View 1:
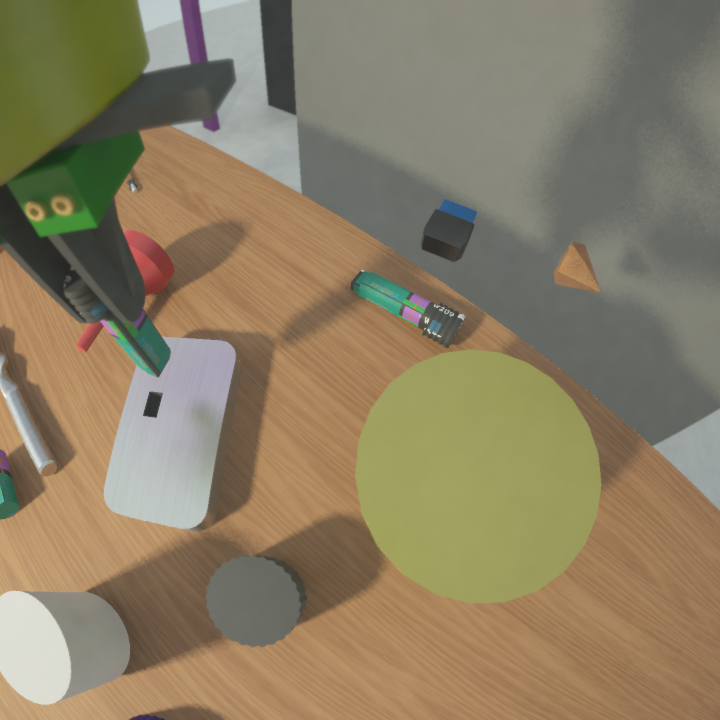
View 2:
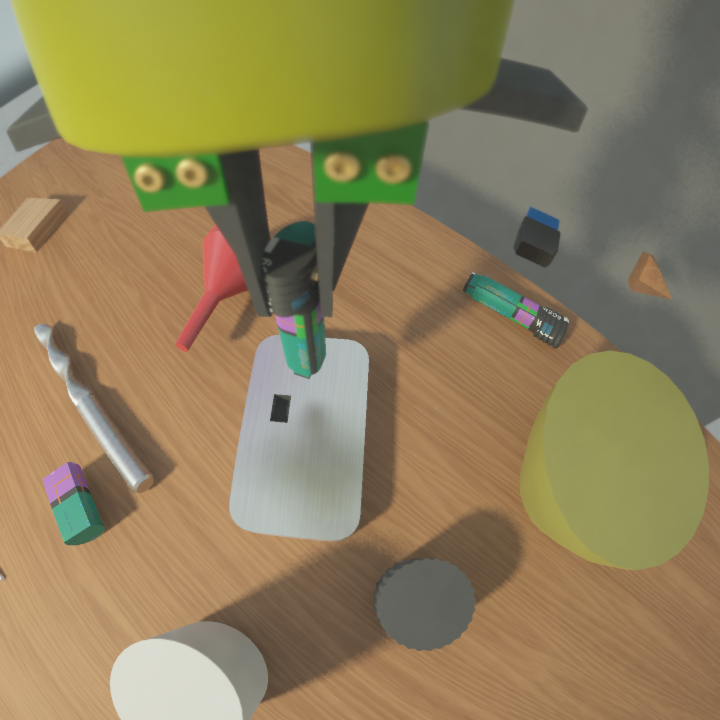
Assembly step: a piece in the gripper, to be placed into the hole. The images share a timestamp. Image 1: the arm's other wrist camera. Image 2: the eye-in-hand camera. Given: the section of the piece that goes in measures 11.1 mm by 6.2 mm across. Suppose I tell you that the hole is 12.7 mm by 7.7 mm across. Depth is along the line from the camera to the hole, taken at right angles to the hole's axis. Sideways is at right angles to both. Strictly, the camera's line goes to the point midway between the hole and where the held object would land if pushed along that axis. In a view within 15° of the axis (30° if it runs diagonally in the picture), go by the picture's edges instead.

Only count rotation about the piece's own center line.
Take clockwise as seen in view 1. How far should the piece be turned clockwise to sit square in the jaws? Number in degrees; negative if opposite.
-19.4
